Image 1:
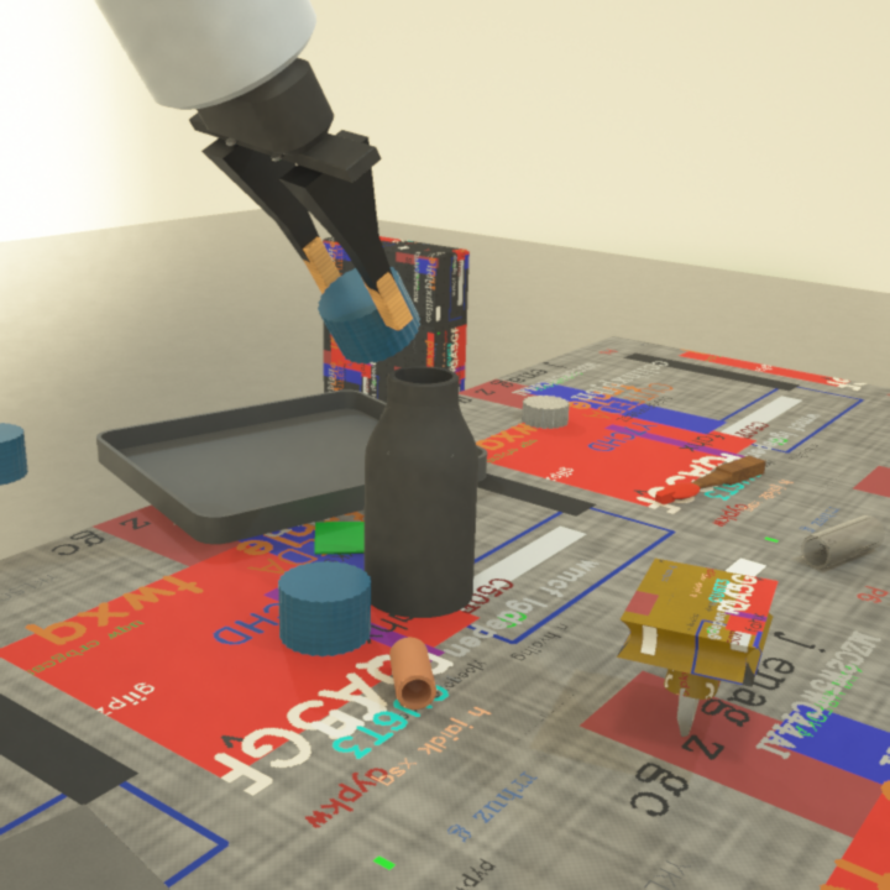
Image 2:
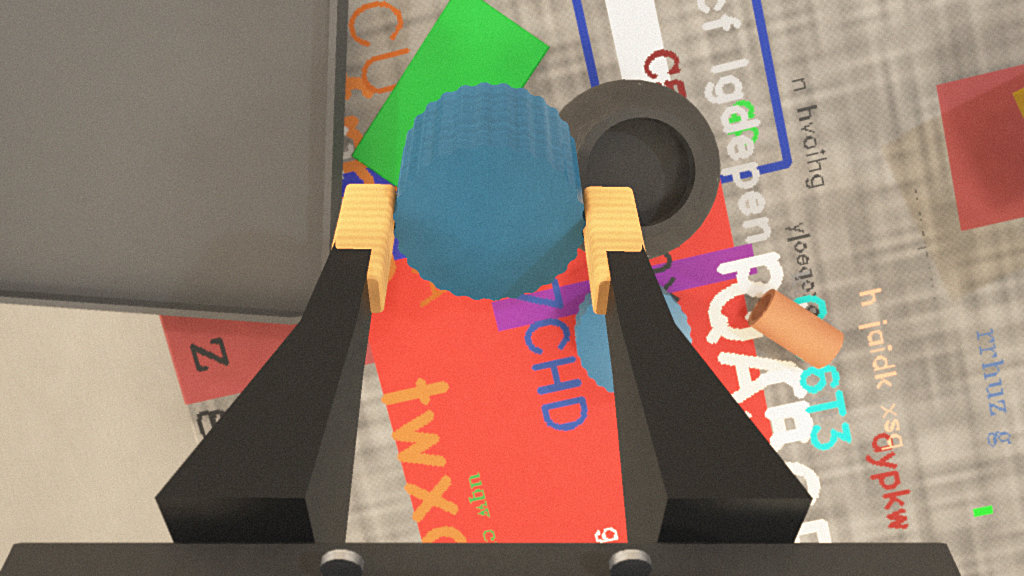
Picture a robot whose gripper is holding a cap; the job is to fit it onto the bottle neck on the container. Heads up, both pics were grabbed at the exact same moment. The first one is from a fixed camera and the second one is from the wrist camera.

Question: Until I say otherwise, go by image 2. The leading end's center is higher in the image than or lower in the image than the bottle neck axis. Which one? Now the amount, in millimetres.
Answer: Higher, 2 mm
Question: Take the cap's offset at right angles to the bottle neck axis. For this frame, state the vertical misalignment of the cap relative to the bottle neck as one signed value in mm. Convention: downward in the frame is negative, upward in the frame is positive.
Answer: +2 mm
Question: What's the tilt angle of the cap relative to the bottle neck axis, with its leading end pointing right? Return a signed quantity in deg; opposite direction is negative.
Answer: -4
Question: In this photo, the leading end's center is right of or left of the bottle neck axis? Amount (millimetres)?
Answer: Left, 34 mm
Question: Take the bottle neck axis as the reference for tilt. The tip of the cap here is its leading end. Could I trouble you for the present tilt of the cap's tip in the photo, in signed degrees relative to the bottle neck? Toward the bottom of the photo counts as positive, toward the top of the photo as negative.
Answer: -33°
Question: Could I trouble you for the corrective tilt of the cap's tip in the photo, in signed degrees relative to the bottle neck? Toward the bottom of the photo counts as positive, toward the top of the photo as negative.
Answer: +33°
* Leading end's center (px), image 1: (380, 334)
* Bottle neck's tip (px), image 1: (423, 375)
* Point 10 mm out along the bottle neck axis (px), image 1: (424, 352)
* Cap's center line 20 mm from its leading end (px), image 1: (362, 300)
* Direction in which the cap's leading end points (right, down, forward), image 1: [0.34, 0.67, 0.66]
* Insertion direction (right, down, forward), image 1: [-0.03, 0.94, 0.34]
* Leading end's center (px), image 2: (490, 161)
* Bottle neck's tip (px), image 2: (640, 172)
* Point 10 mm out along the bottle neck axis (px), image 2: (645, 172)
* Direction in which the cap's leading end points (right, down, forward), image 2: [-0.02, -0.65, 0.76]
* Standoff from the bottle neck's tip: 11 mm
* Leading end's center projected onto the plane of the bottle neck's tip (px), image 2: (493, 162)
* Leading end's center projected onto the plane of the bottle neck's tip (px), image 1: (380, 357)
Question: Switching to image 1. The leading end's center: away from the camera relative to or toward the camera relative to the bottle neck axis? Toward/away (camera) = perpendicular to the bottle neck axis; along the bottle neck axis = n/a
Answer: Away
